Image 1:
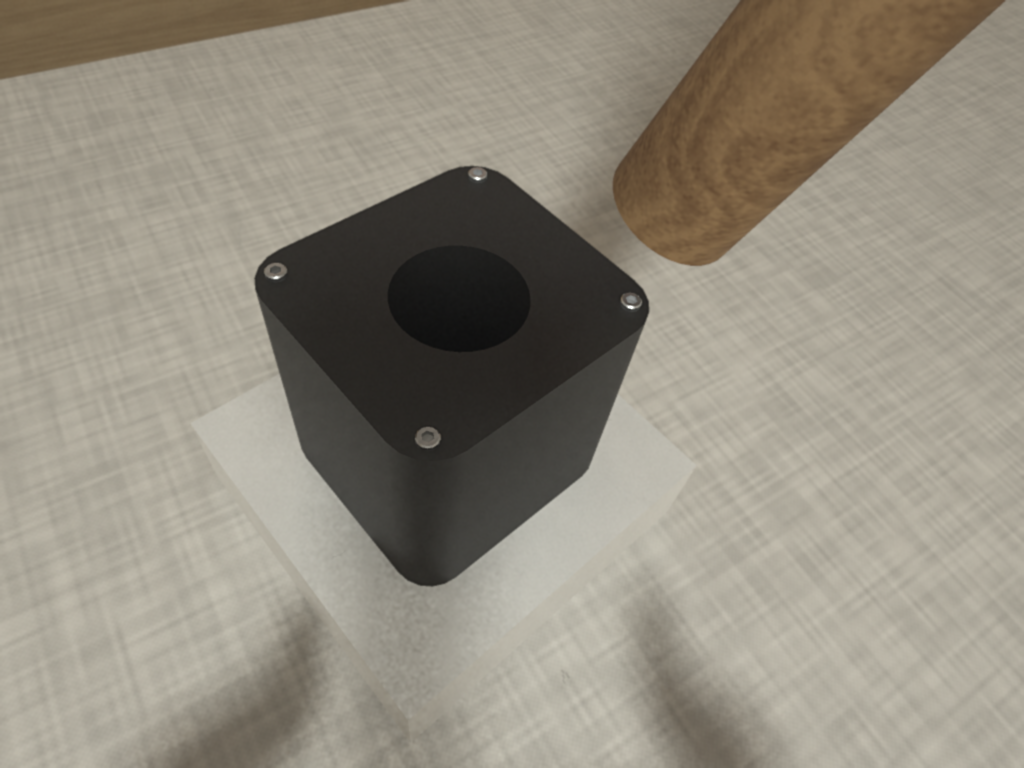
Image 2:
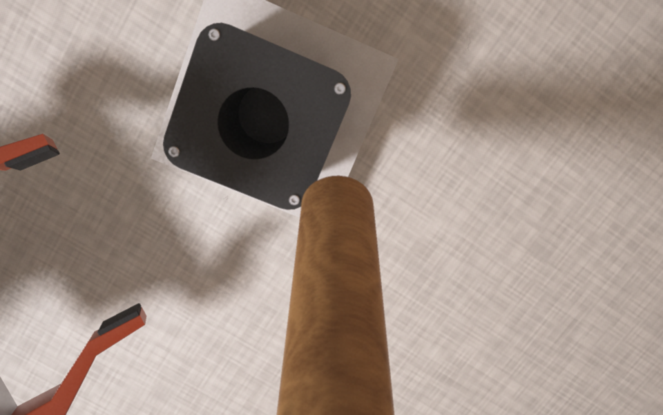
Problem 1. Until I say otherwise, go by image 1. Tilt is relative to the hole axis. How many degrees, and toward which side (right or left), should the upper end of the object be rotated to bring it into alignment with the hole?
17.5° to the left
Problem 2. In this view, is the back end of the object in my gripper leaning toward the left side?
No
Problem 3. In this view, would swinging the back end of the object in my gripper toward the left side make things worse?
No
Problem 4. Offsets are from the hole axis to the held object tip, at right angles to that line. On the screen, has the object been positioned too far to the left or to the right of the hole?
It has been positioned too far to the right.
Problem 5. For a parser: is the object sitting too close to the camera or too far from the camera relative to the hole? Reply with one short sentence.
It is too far from the camera.
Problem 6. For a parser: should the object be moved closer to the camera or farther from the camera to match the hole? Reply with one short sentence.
It should be moved closer to the camera.
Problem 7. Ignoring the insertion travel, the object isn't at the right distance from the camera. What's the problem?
It's too far from the camera.
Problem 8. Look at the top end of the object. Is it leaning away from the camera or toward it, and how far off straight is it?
Toward the camera, 5.9 degrees
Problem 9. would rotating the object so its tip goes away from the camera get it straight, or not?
no
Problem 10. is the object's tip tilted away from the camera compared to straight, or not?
yes
